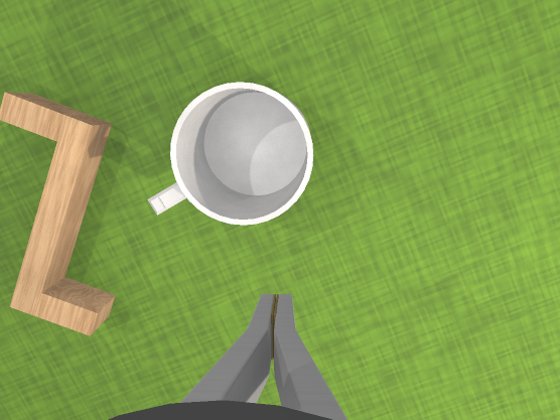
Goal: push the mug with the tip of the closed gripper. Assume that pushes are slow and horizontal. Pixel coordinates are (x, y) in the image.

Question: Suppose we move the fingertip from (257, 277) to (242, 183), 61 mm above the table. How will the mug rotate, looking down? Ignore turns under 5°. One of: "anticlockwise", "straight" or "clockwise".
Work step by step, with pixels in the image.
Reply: In the image, it goes mostly up.
The center of mass is at (244, 152). Projected to the push's height, it's at (238, 156).
The push's line passes through the center of mass.
Pushing up, through the center of mass, slides it with almost no turn.
Answer: straight
